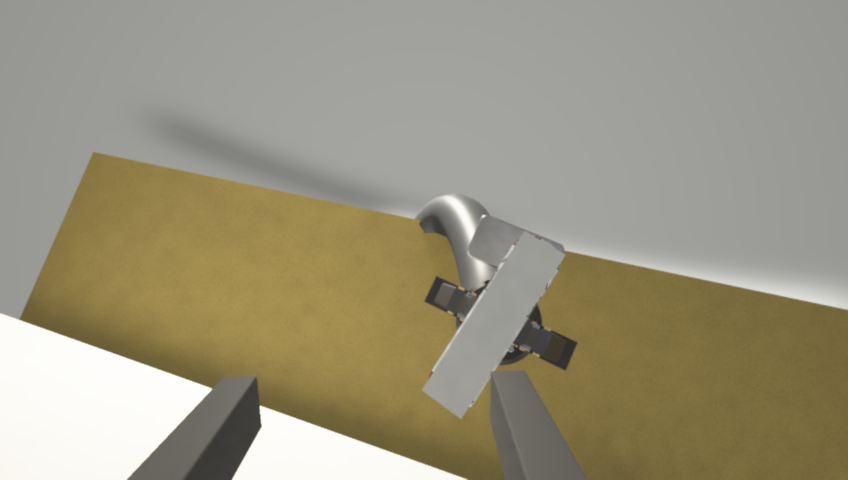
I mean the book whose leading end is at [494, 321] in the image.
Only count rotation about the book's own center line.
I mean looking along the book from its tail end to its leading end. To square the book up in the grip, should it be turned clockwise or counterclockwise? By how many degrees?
8 deg clockwise
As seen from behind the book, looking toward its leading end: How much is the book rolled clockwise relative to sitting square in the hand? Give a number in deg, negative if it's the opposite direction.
-8
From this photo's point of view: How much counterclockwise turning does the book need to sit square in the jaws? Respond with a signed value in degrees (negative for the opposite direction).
+8
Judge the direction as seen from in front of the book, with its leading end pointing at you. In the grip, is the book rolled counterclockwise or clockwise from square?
Clockwise
